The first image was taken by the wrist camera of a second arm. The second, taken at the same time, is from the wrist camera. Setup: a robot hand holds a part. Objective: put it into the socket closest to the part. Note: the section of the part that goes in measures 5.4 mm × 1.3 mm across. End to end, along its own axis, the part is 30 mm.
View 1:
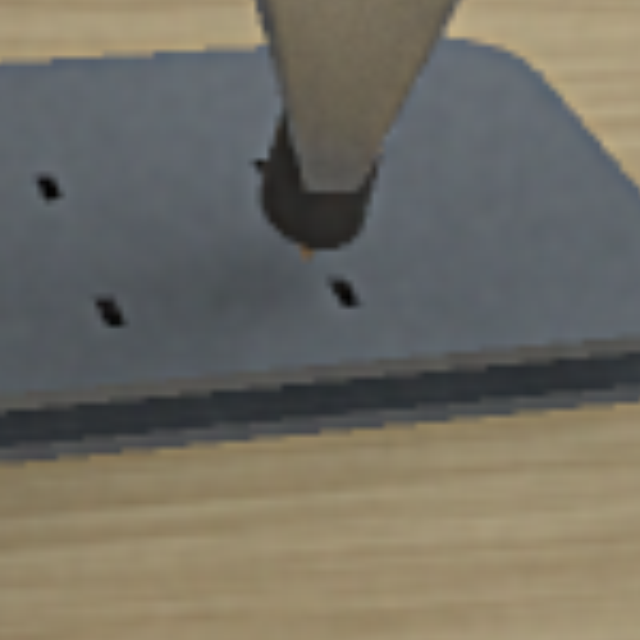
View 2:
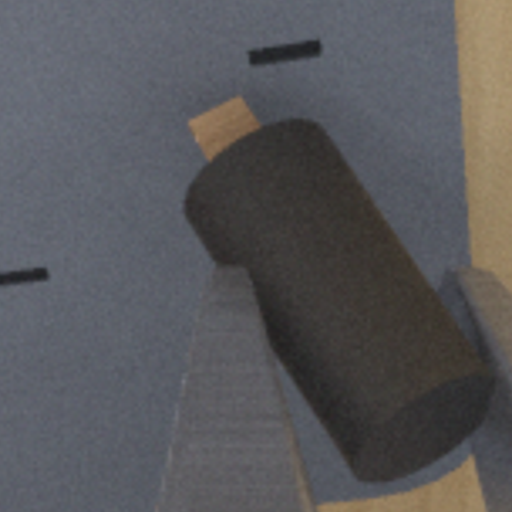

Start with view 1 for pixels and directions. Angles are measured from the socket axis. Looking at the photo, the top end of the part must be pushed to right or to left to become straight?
left
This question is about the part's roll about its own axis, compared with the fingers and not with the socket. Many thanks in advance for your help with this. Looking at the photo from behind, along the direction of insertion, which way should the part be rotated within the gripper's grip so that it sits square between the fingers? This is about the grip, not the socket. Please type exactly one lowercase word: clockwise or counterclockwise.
clockwise
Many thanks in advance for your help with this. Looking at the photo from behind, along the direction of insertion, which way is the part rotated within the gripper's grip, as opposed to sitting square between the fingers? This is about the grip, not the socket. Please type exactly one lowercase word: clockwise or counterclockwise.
counterclockwise
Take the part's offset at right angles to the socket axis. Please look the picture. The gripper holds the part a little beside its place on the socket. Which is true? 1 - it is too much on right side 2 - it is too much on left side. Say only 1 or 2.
2
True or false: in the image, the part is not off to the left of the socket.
False
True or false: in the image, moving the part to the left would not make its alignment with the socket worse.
False
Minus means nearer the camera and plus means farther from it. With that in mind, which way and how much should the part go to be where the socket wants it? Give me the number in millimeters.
-6 mm
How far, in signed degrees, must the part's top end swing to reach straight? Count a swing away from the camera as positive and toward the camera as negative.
+19°
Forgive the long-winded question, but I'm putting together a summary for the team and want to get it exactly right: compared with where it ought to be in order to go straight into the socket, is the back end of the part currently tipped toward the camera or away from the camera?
Toward
